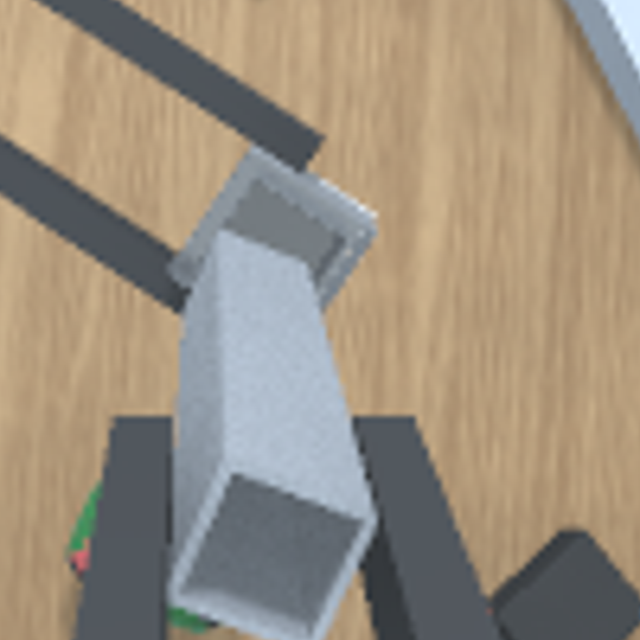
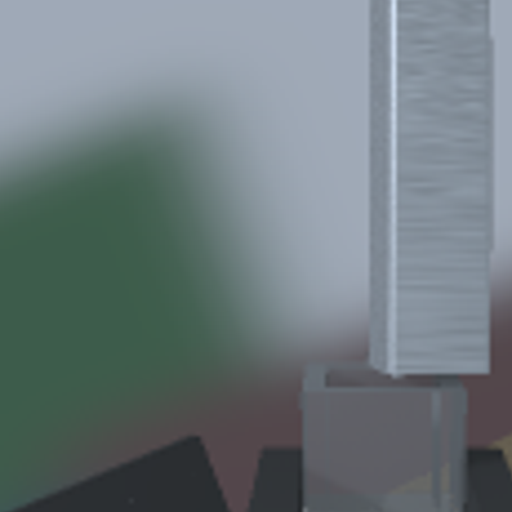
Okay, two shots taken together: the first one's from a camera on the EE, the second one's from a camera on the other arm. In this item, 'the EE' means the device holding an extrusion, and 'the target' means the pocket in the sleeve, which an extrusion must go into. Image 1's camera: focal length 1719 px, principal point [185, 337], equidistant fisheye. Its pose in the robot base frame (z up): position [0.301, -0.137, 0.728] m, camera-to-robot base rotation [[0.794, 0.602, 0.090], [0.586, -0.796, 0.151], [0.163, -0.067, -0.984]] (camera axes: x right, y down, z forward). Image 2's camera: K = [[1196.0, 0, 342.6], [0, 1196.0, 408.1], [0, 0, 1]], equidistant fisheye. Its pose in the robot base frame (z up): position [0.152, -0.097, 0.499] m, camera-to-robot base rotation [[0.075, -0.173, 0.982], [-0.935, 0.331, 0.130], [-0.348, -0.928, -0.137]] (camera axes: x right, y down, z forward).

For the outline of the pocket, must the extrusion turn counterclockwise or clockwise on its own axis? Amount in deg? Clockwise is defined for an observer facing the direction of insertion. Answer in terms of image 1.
clockwise, 11°
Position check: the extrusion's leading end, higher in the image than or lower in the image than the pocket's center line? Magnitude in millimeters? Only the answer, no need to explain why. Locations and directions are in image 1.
lower, 6 mm
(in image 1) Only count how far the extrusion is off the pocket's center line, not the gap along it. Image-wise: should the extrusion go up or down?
Up
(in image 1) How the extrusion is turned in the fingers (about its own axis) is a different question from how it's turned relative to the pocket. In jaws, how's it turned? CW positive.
+22°
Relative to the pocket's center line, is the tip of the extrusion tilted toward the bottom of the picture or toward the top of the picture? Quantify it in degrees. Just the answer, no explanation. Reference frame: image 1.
up, 3°
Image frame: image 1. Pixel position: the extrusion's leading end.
[245, 292]
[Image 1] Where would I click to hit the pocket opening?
[271, 254]
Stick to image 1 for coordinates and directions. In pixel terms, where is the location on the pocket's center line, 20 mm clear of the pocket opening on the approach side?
[266, 276]
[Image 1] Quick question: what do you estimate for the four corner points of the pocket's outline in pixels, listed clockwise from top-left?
[256, 179], [347, 240], [286, 330], [195, 269]
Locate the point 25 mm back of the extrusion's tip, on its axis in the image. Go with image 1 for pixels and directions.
[249, 332]
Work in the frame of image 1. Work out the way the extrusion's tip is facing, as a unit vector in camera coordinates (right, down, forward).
[0.01, -0.24, 0.97]
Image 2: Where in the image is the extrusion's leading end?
[427, 369]
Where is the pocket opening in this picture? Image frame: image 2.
[381, 377]
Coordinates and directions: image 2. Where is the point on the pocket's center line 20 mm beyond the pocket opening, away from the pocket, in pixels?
[382, 241]
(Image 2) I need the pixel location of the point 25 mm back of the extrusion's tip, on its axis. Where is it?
[428, 199]
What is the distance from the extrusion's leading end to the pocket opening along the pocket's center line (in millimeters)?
1 mm
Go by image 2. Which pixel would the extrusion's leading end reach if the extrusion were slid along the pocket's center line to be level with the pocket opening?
[427, 377]
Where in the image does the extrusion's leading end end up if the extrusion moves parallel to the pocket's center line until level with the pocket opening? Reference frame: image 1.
[245, 290]
